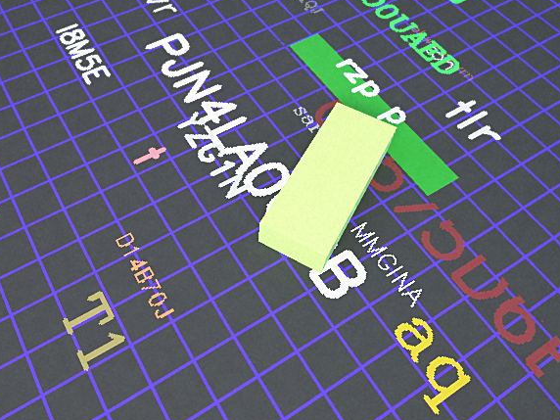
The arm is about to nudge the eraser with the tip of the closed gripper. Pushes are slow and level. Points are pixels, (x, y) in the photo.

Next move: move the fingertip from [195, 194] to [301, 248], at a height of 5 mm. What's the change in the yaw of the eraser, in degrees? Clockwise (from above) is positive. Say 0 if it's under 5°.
-36
